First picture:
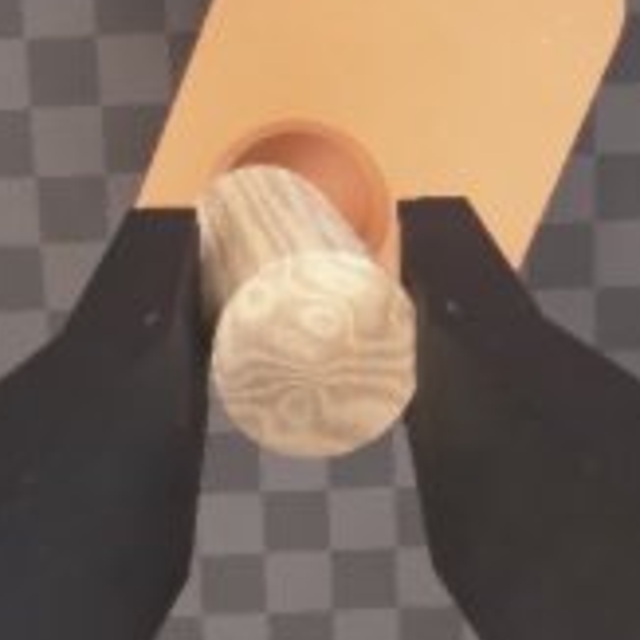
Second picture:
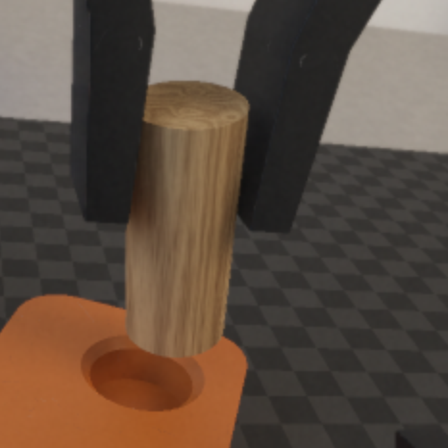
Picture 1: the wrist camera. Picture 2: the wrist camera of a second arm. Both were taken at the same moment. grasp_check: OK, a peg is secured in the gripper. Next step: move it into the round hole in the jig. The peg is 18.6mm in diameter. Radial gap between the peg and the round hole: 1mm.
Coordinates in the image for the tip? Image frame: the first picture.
(259, 241)
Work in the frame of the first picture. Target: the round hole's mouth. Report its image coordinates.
(295, 212)
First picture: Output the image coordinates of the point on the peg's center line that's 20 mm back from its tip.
(282, 284)
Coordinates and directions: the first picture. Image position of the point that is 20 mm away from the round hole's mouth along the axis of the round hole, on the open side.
(297, 261)
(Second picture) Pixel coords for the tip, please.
(174, 325)
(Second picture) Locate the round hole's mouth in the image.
(143, 370)
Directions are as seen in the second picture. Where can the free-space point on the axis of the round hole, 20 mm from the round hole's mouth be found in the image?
(159, 283)
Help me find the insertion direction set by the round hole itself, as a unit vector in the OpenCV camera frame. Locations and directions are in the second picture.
[-0.14, 0.80, 0.59]
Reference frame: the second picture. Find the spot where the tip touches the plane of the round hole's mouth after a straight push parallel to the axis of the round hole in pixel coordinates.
(164, 370)
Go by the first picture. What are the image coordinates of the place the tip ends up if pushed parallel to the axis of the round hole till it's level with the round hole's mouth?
(261, 216)
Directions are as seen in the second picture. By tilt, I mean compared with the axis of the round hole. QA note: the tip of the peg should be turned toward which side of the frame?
Left
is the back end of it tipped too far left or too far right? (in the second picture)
left
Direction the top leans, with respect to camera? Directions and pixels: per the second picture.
Toward the camera.
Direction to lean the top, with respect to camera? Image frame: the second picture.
Away from the camera.
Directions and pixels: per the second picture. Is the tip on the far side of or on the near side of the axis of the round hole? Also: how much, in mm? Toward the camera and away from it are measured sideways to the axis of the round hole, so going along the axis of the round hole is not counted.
Far side, 1.7 mm
